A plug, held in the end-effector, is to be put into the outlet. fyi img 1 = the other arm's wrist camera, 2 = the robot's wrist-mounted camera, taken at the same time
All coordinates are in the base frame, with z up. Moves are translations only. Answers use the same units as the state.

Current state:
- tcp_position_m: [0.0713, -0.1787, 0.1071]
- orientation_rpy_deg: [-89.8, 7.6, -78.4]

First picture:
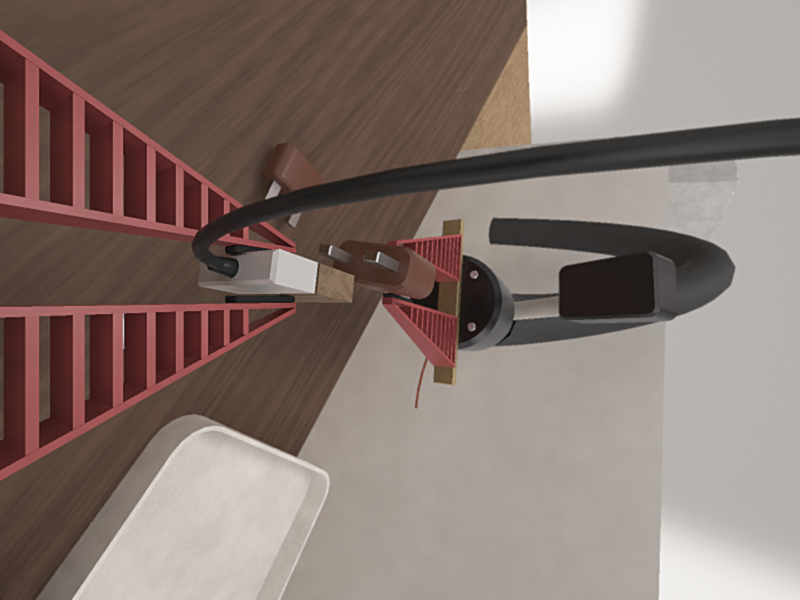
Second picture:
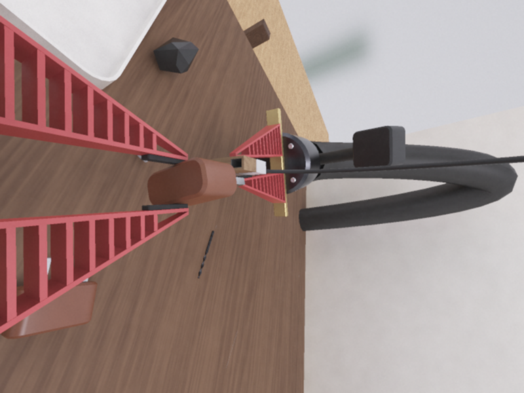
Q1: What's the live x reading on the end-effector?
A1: 0.0713
